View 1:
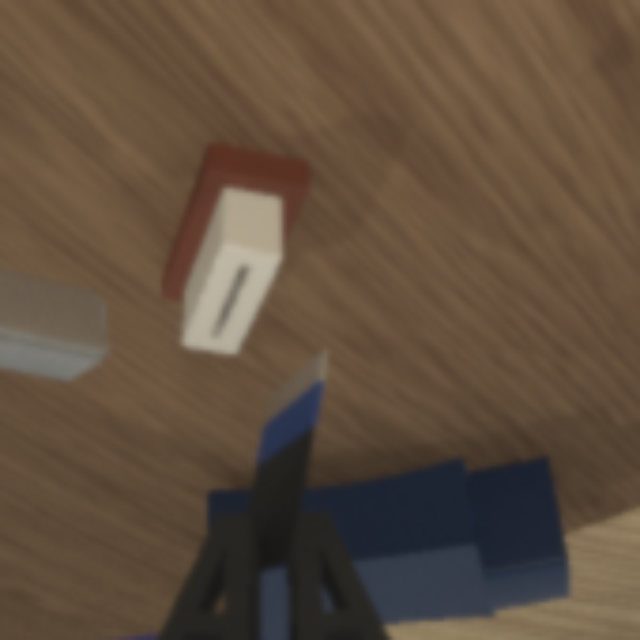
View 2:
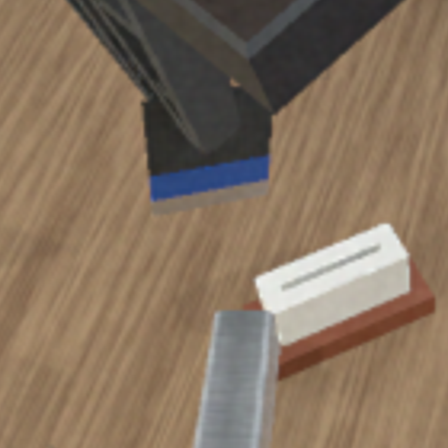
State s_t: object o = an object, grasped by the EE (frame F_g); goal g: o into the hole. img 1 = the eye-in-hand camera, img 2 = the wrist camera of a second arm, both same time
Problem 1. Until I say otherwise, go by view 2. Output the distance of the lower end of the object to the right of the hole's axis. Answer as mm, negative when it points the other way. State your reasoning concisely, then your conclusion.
Leading end at (210, 204), hole at (331, 266)
Gap along the axis ≈ 21.9 mm
Pushed straight in, it lands at (237, 281)
Its miss has a component of 94.8 px to the left
Scale that way ≈ 5.51 px/mm
Offset = 94.8 / 5.51 = 17.2 mm
So: -17.2
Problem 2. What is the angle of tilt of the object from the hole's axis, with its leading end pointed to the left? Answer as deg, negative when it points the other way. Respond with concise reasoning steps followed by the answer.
Leading end at (210, 204)
10 mm back along its center line: (210, 165)
If it were straight, that would be at (196, 162)
The difference has a component of 12.6 px to the right
At about 6.54 px/mm, that's 12.6 / 6.54 = 1.9 mm
Its tail end leans asin(1.9 / 10) = 11° that way, so its leading end points to the left
So: +11
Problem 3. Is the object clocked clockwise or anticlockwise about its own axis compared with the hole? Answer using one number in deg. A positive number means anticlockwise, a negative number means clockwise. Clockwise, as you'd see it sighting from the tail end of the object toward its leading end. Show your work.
Across its leading end, its midline runs from (153, 215) to (265, 193)
Matched to the hole, that would run from (155, 219) to (264, 189)
So it's rolled about 6° clockwise
So: -6
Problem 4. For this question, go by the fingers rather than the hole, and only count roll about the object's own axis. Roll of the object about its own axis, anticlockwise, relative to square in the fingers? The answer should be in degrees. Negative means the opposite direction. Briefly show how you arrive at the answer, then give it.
Across its leading end, its midline runs from (153, 215) to (265, 193)
Square in the fingers, that would run from (163, 231) to (256, 178)
So it's rolled about 22° clockwise
So: -22
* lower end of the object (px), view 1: (297, 376)
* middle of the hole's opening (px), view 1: (229, 305)
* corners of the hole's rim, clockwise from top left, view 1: (241, 266), (251, 268), (219, 340), (209, 338)
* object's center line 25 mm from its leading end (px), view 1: (262, 562)
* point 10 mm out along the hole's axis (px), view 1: (228, 360)
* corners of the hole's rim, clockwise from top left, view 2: (279, 284), (378, 242), (381, 248), (283, 290)
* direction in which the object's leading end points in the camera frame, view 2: [-0.17, 0.44, 0.88]
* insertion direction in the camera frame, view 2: [0.04, 0.49, 0.87]
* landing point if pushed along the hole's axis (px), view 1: (293, 245)
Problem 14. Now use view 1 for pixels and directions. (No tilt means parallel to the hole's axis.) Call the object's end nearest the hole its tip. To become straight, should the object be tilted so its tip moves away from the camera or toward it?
It should be tilted so its tip moves away from the camera.
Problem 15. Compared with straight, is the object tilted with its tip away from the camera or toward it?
It's tilted with its tip toward the camera.
